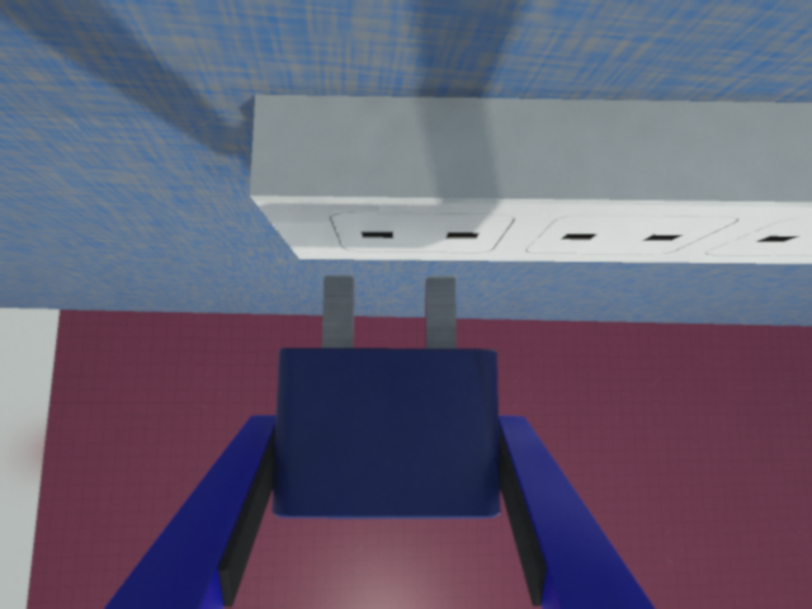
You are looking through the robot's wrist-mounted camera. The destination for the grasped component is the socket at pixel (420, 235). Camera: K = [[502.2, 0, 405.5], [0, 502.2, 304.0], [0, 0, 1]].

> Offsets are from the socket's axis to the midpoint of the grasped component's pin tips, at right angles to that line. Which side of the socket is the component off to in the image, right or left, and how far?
Left, 7.1 mm
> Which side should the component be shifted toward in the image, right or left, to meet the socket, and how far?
Right, 7.1 mm
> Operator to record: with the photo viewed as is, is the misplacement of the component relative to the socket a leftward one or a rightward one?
Leftward
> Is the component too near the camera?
Yes
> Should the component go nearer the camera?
No
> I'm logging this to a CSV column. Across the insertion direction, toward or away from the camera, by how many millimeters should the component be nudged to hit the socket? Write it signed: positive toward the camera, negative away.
-18.0
